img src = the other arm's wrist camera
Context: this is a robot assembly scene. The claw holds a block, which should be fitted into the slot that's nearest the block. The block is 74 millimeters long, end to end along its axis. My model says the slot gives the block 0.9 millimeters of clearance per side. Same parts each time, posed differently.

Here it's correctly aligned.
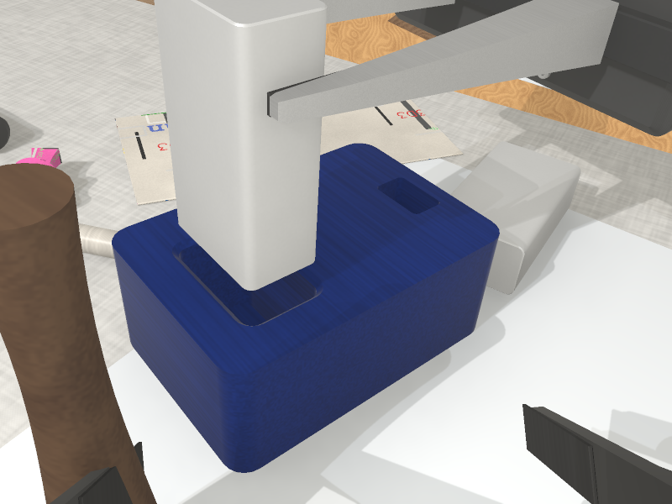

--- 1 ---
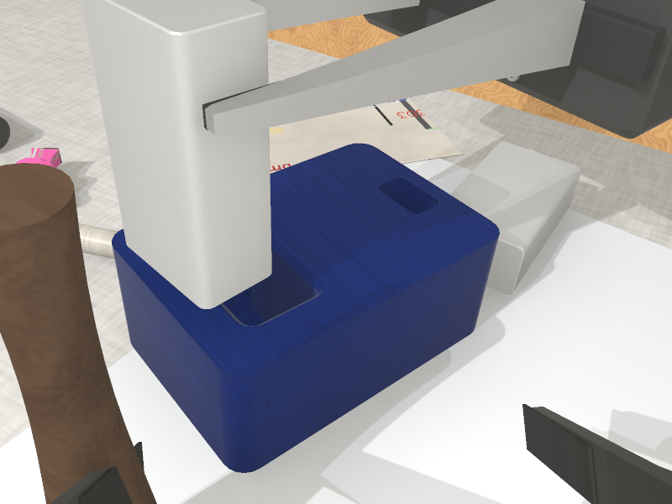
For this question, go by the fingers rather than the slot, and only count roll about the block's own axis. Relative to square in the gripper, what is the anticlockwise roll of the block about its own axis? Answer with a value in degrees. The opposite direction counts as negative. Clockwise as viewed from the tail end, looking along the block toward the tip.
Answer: 5
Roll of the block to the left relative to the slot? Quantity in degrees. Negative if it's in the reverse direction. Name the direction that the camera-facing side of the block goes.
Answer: -5
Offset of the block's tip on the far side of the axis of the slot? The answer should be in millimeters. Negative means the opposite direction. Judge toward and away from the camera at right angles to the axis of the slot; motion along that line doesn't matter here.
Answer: -6.9
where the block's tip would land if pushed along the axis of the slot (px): (200, 285)

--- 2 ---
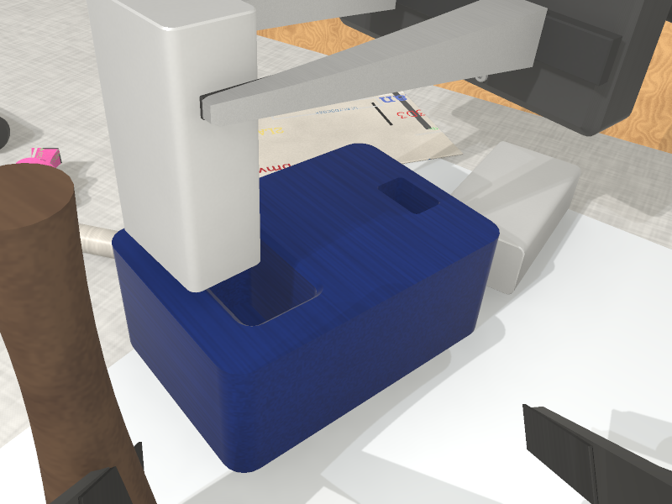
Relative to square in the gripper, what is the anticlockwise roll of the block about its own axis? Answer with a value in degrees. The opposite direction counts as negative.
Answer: 0
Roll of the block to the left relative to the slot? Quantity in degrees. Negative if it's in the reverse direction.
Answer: -3
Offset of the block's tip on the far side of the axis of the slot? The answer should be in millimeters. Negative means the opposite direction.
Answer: 3.6
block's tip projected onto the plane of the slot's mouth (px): (193, 263)

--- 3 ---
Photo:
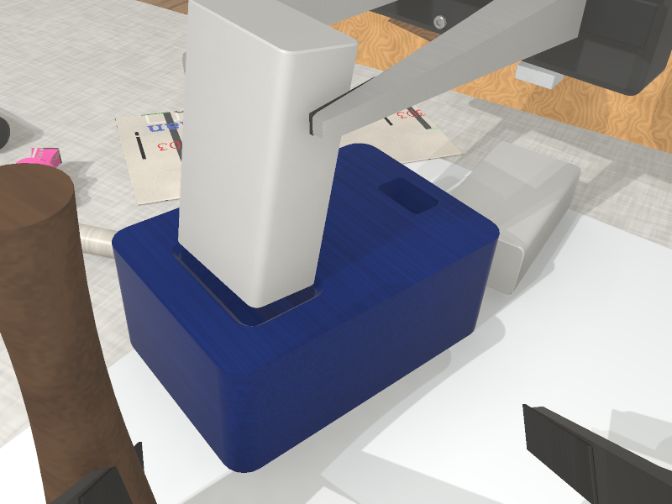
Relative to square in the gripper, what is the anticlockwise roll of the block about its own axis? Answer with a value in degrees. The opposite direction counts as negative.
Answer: -6
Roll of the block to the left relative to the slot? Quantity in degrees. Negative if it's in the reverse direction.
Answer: -3
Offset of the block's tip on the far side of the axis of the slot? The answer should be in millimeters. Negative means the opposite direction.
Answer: 0.6
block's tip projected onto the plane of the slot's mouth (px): (245, 266)

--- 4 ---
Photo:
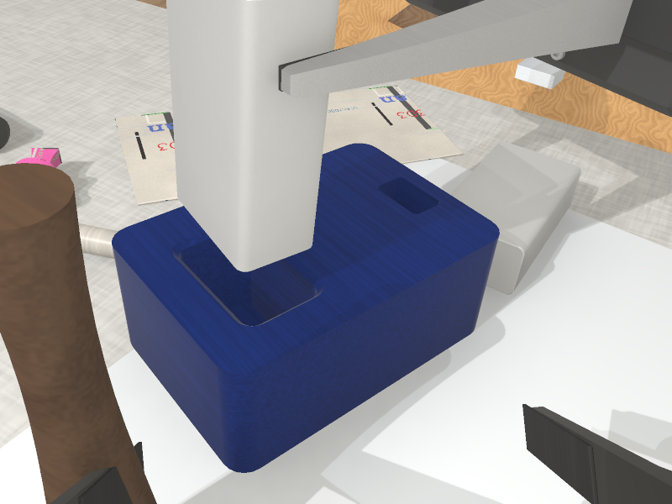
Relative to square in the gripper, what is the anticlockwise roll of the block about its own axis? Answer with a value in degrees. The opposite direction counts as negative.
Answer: -4
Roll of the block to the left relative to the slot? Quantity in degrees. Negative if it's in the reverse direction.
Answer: 4
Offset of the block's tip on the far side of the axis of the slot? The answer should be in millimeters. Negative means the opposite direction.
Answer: 0.5
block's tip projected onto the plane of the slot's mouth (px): (244, 266)

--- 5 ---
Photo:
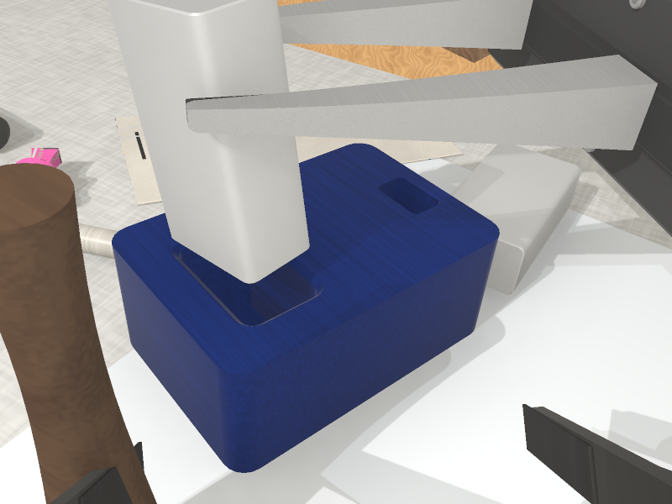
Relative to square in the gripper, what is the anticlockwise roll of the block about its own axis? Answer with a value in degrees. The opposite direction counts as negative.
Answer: 32
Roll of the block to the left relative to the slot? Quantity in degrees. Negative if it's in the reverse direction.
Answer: -6
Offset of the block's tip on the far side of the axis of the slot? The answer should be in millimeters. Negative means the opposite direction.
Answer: 2.8
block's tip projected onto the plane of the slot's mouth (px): (240, 262)

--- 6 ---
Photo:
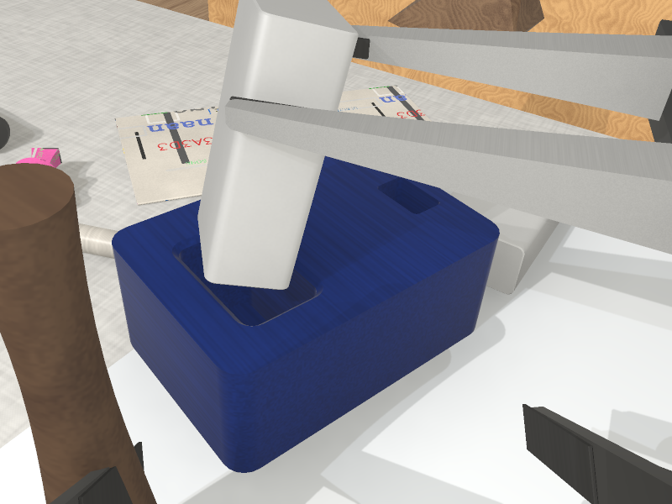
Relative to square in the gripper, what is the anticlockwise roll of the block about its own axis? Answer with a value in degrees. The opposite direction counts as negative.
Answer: 23
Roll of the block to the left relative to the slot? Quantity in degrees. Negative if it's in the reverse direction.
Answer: 28
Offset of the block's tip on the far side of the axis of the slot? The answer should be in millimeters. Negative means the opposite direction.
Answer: 2.4
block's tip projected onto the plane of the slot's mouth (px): (241, 262)

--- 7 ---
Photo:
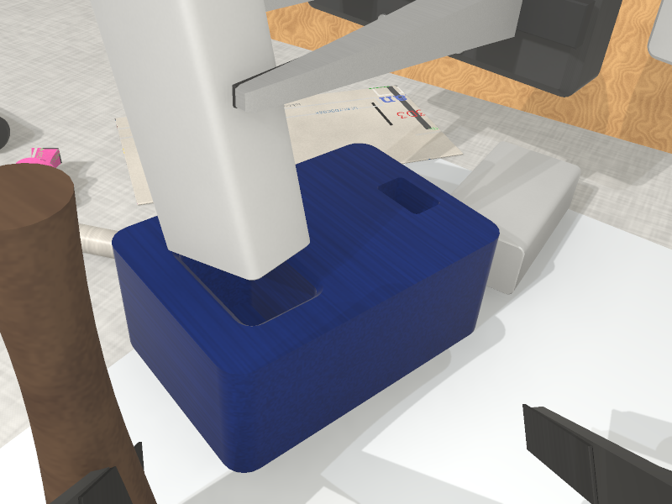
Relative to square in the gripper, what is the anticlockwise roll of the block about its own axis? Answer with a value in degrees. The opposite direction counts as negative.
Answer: 0
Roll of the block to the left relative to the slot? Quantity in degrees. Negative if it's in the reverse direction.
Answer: -11
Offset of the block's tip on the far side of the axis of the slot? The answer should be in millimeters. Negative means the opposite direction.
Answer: -1.3
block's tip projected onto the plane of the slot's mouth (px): (238, 270)
